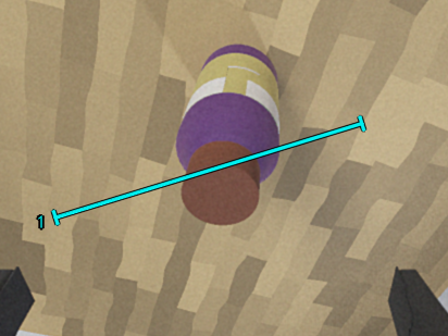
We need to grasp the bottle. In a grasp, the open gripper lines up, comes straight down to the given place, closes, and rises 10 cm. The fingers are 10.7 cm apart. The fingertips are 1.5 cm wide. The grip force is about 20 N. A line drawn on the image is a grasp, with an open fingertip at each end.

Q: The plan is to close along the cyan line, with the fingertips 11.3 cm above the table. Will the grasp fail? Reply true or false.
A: true
